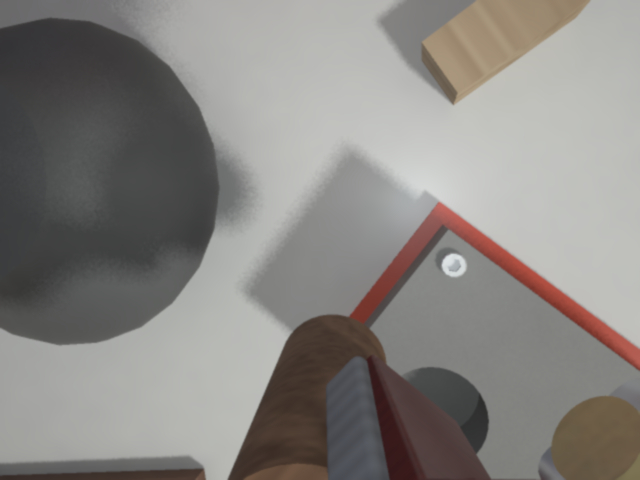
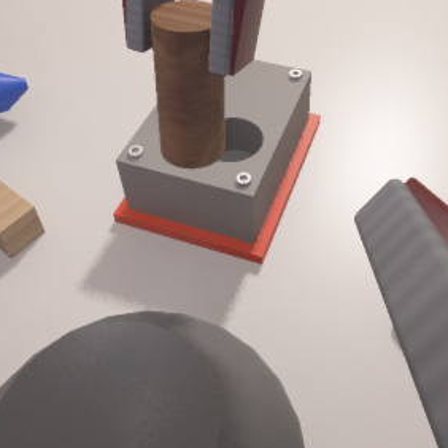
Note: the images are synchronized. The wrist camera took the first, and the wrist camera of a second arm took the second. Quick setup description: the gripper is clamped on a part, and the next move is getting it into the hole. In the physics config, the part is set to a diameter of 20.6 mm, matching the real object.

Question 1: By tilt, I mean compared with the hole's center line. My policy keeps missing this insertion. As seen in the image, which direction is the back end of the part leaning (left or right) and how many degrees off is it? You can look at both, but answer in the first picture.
Right, 7 degrees
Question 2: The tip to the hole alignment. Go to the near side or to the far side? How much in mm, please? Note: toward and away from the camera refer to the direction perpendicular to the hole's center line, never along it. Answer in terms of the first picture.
Far side, 14.4 mm
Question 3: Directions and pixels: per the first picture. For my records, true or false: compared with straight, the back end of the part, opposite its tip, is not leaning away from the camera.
False
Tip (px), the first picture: (333, 365)
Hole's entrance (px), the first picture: (433, 418)
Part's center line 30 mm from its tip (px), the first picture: (319, 457)
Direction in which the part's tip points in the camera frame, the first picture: [0.09, -0.16, 0.98]
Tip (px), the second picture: (192, 148)
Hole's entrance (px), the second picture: (231, 139)
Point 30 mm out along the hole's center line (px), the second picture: (227, 76)
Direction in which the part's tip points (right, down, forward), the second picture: [-0.04, 0.81, 0.58]
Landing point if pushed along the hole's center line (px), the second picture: (198, 187)
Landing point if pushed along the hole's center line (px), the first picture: (347, 338)
